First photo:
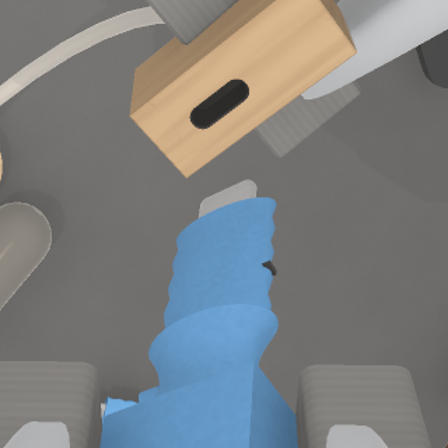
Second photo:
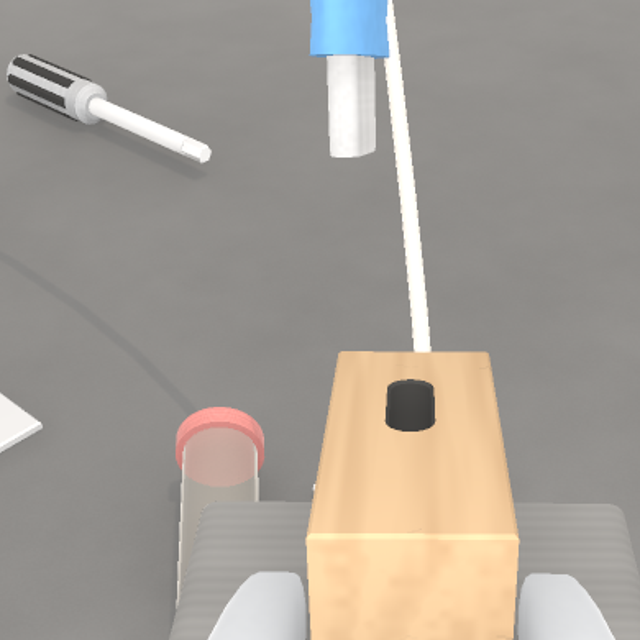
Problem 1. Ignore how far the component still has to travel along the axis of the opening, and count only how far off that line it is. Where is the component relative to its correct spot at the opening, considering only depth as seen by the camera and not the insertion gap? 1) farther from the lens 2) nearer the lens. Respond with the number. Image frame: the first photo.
1
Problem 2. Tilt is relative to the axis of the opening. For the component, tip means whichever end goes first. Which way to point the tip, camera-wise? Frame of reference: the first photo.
Away from the camera.
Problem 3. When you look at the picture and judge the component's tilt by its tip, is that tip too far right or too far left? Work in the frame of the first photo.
The tip is too far right.
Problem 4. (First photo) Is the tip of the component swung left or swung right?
It's swung right.
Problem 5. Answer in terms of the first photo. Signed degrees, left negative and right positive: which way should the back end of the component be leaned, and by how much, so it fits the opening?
+6°
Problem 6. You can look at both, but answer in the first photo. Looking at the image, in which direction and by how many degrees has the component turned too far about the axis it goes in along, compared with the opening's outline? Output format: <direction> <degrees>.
clockwise 8
